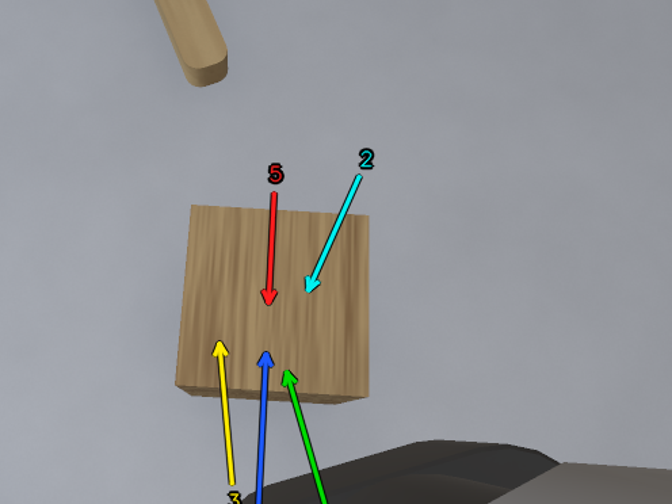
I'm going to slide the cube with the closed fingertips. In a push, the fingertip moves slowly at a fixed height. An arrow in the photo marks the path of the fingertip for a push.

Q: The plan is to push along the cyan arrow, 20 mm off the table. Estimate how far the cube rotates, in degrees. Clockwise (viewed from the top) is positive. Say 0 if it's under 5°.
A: 11
